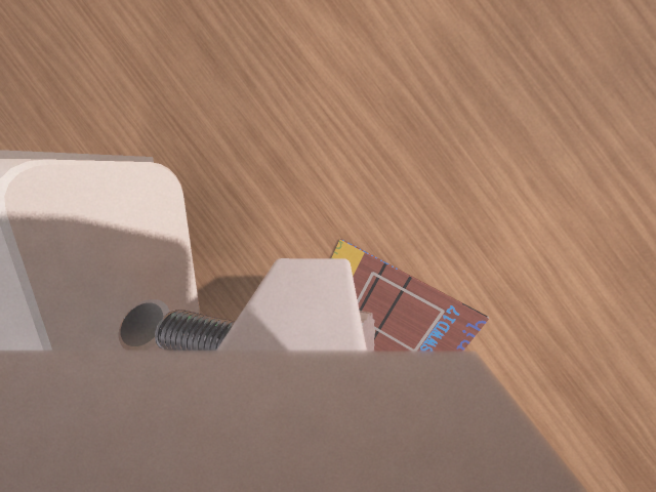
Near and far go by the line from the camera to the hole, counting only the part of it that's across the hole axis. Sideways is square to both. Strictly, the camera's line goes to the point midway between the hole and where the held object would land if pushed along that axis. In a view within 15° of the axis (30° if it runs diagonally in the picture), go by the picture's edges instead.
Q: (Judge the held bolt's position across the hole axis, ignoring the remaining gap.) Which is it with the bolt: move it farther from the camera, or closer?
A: Move it farther from the camera, 0.8 mm.
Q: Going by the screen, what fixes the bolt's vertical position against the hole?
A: Bring it lower
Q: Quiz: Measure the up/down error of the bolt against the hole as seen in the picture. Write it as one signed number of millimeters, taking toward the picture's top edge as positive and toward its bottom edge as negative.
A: +1.0 mm
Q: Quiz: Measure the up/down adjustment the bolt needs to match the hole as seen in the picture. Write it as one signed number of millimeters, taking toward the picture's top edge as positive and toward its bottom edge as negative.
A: -1.0 mm
